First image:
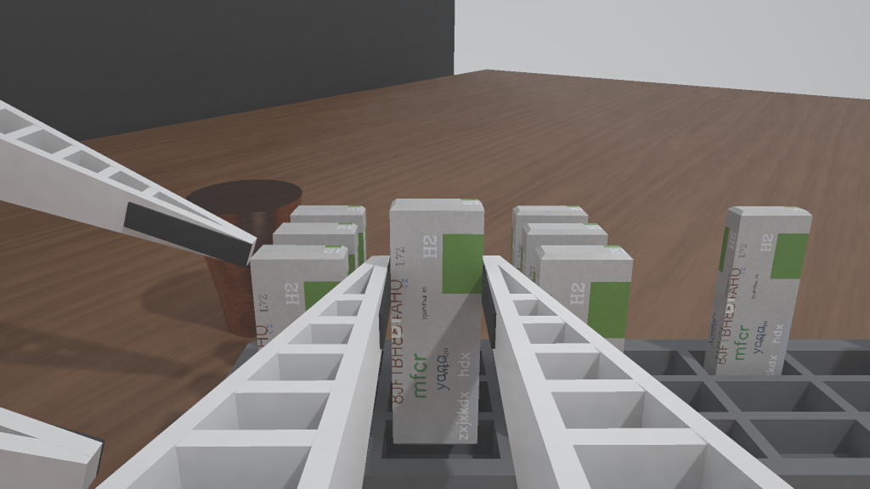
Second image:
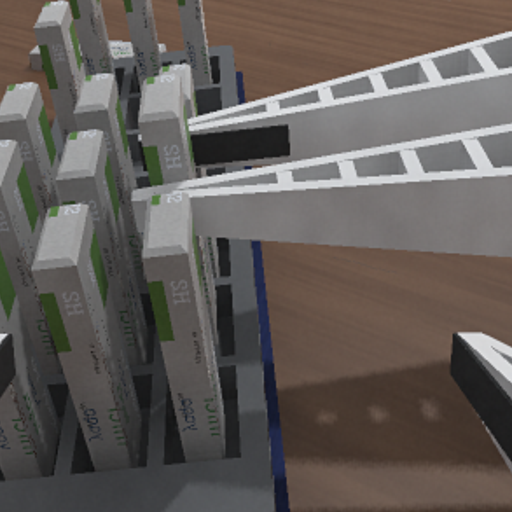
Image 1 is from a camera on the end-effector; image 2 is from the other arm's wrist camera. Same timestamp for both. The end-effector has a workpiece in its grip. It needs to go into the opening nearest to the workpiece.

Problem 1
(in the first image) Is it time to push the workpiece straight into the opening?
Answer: Yes. It's lined up and straight, so slide it straight in.
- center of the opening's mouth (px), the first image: [440, 438]
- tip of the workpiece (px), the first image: [435, 437]
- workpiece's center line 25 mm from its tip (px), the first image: [435, 334]
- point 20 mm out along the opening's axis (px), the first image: [441, 357]
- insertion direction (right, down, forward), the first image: [0.00, 0.96, 0.30]
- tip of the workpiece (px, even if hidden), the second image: [201, 323]
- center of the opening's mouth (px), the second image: [201, 321]
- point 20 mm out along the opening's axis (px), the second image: [188, 245]
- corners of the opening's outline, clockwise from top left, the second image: [170, 290], [231, 283], [235, 355], [167, 362]
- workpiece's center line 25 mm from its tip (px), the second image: [183, 227]
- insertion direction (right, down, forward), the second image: [0.11, 0.78, 0.62]
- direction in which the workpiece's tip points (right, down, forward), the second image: [0.12, 0.78, 0.62]
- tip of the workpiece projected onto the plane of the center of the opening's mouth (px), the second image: [201, 324]
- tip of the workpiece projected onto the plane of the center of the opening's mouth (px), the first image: [435, 438]
